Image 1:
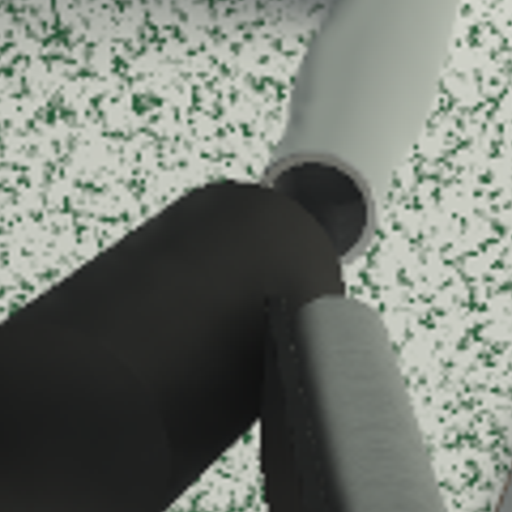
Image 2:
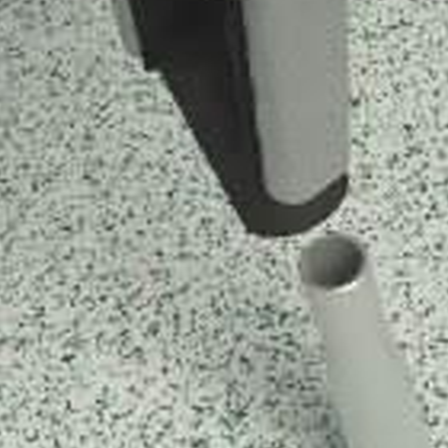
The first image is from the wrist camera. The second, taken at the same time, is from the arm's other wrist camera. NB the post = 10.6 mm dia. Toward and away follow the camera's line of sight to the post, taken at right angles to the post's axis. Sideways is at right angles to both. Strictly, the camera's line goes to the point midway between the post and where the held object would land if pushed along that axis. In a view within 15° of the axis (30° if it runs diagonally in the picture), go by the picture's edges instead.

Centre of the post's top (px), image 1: (314, 212)
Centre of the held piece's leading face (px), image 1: (246, 281)
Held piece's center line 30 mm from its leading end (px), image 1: (59, 436)
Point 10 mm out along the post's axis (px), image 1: (297, 254)
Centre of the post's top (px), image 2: (333, 261)
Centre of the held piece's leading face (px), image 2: (294, 197)
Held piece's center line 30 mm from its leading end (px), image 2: (211, 34)
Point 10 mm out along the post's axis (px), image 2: (320, 221)
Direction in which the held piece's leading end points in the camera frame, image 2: [0.31, 0.54, 0.78]
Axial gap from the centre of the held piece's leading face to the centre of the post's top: 0.0136 m
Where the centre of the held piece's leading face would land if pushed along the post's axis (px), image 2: (312, 253)
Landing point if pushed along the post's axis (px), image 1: (273, 223)

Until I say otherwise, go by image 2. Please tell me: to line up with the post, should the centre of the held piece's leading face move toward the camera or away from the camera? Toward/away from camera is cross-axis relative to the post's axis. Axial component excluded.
Toward

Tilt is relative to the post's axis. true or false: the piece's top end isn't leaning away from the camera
false

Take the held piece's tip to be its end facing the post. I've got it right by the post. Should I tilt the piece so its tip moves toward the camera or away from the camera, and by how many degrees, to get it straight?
Tip away from the camera, 12°

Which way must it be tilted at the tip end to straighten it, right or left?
left
